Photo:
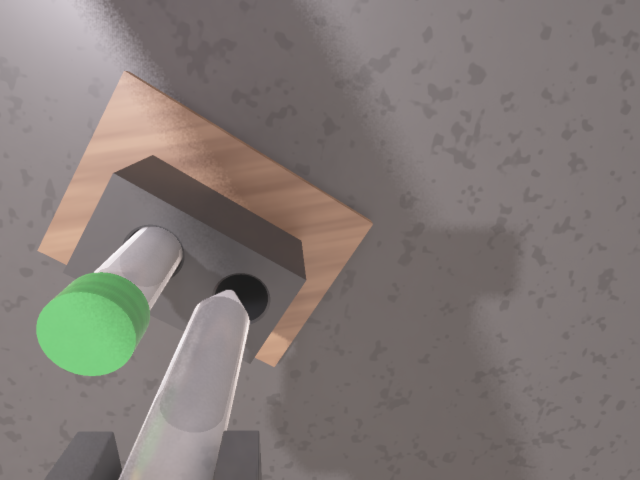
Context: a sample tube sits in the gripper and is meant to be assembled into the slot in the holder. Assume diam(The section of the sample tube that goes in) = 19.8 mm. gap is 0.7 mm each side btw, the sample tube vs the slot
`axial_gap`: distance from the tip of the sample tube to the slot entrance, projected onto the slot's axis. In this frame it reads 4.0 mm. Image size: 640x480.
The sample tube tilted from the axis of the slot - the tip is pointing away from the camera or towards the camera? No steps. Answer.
towards
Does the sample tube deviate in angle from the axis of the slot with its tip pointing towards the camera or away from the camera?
towards
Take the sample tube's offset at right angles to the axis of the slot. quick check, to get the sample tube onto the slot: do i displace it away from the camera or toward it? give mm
away from the camera, 3 mm
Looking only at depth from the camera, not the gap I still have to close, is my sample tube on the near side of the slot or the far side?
It's on the near side.
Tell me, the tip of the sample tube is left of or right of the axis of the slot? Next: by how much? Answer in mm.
left, 5 mm
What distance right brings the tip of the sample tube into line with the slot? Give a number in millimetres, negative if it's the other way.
5
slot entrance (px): (241, 299)
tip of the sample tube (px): (229, 295)
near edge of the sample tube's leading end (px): (230, 289)
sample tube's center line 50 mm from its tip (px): (199, 385)
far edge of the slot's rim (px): (235, 322)
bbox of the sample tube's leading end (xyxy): [222, 289, 235, 300]
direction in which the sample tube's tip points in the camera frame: [-0.02, -0.39, 0.92]
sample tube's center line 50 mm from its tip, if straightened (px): (207, 374)
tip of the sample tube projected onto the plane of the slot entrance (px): (230, 290)
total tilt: 5°
